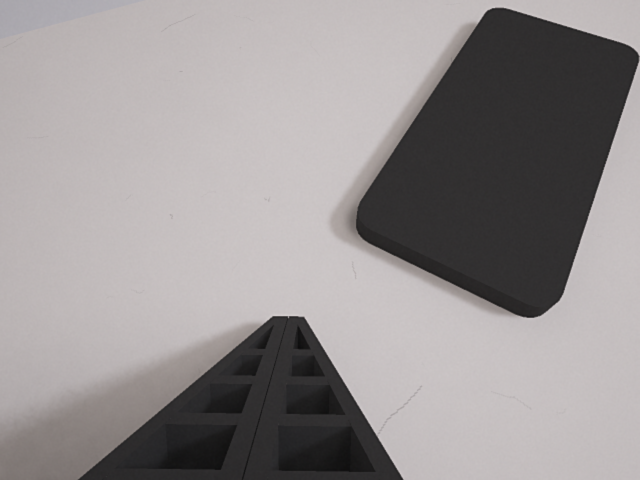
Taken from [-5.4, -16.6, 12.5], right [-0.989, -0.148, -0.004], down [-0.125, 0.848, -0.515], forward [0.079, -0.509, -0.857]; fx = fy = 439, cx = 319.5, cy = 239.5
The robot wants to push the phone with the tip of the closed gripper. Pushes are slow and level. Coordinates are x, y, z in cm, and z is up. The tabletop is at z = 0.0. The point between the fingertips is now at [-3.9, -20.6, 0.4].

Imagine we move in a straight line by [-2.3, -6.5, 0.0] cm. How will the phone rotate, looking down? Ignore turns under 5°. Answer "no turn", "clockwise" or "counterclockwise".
clockwise
